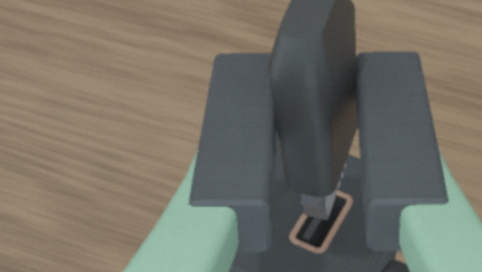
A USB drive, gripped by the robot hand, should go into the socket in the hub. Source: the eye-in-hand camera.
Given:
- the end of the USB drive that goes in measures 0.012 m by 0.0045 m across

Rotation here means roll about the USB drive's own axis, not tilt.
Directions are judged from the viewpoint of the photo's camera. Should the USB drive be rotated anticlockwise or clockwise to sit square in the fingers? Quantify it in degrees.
18° anticlockwise
